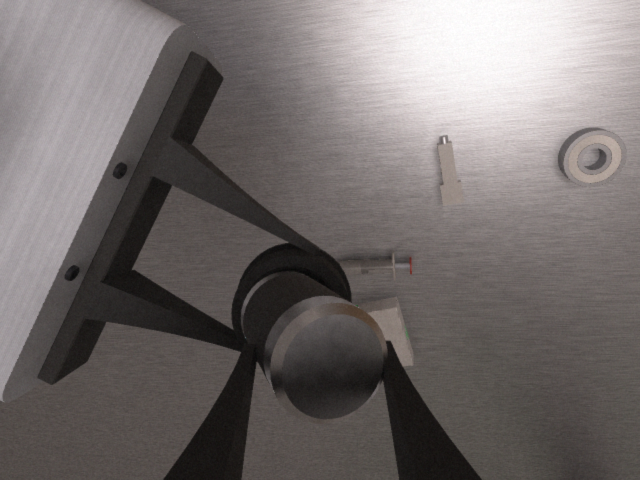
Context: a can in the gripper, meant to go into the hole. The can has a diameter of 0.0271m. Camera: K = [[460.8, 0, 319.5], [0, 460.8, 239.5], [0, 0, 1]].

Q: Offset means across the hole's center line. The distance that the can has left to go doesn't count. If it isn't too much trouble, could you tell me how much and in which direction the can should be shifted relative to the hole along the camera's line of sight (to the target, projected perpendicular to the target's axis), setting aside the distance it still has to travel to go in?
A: 1.2 mm away from the camera

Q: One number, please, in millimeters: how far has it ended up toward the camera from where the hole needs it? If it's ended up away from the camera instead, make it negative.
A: +1.2 mm

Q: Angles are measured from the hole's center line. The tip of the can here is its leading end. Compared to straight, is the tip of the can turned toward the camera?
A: No

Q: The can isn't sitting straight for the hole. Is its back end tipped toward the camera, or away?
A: Toward

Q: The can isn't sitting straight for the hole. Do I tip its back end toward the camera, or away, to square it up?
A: Away

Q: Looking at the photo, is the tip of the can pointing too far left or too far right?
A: It's pointing too far left.

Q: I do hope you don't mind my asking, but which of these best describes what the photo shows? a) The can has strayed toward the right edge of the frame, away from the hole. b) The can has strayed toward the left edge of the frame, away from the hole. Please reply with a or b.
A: b
